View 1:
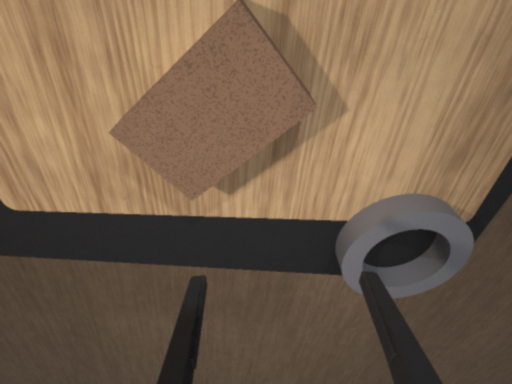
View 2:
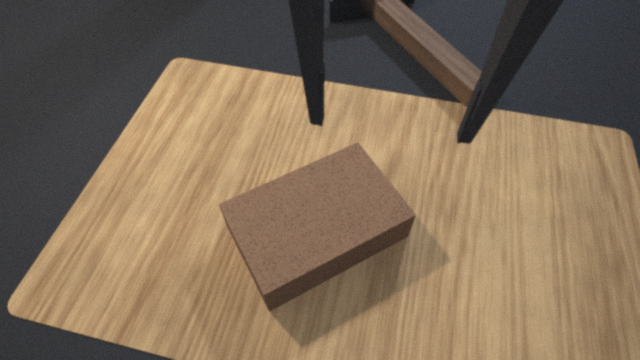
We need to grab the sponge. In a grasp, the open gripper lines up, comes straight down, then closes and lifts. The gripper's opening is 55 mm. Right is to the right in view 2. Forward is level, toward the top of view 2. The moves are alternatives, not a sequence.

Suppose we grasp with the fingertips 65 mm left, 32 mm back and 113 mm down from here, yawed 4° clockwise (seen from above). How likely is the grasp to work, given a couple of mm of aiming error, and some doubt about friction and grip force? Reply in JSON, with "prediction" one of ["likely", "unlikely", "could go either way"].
{"prediction": "unlikely"}

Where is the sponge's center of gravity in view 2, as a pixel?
(316, 220)

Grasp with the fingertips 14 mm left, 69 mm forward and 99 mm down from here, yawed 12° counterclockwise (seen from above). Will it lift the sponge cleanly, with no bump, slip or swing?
No.

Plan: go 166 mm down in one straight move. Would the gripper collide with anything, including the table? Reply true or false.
true
